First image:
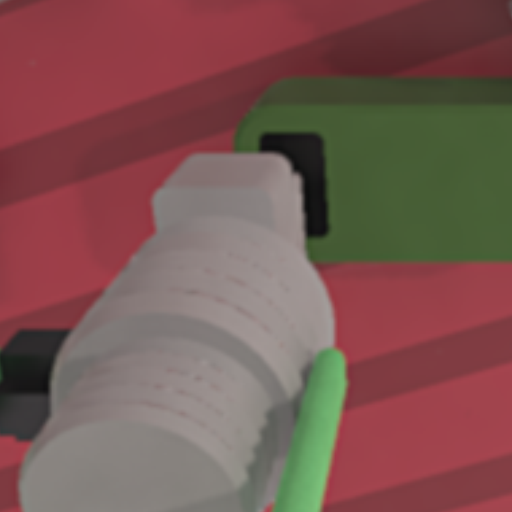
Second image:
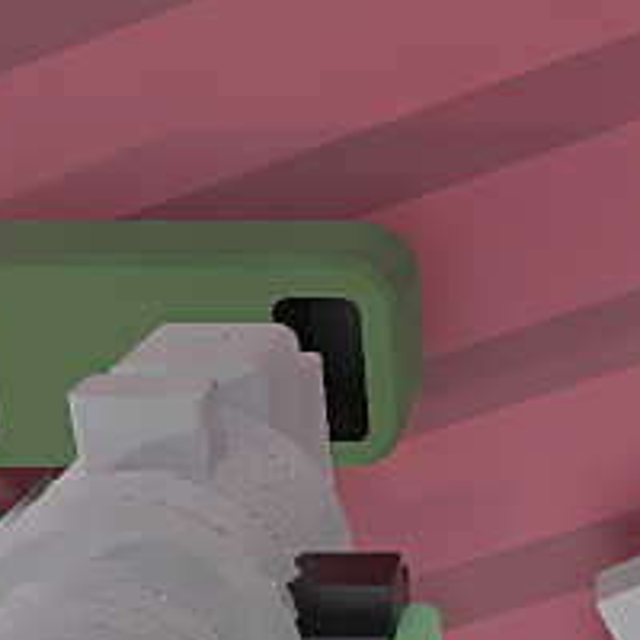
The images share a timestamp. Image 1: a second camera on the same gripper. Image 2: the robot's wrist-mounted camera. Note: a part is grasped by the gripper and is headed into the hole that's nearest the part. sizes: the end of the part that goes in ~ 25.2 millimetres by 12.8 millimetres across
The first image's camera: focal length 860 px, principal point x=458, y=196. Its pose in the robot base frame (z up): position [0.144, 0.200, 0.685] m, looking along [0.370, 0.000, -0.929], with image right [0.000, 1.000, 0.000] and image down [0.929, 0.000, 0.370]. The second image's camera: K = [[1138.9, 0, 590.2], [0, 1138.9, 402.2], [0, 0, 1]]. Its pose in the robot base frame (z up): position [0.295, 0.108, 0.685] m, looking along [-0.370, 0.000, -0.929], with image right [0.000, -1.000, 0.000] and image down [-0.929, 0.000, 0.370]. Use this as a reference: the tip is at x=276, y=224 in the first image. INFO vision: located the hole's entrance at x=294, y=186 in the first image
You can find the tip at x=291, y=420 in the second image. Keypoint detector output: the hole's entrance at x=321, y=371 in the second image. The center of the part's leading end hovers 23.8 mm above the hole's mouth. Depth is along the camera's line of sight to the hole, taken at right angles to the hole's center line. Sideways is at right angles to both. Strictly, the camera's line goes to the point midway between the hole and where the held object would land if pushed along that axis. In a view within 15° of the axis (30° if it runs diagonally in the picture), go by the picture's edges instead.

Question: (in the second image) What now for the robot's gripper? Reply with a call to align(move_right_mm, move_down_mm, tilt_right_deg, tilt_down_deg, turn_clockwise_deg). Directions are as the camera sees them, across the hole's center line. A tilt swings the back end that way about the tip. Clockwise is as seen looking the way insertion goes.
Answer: align(0.0, 0.0, 0, 0, 0)

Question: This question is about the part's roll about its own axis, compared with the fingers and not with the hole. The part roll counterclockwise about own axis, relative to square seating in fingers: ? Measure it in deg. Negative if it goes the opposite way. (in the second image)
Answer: 0
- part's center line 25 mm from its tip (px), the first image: x=251, y=274
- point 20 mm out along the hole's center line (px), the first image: x=279, y=217
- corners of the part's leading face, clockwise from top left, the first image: x=244, y=174, x=299, y=174, x=306, y=272, x=253, y=272
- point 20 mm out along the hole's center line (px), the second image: x=296, y=412
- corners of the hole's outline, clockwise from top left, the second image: x=270, y=298, x=359, y=298, x=370, y=441, x=286, y=441
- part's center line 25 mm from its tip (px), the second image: x=249, y=485
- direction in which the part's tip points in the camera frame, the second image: [0.00, -0.37, 0.93]
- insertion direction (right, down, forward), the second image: [0.00, -0.37, 0.93]
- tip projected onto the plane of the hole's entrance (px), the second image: x=321, y=371
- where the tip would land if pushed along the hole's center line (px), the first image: x=294, y=186
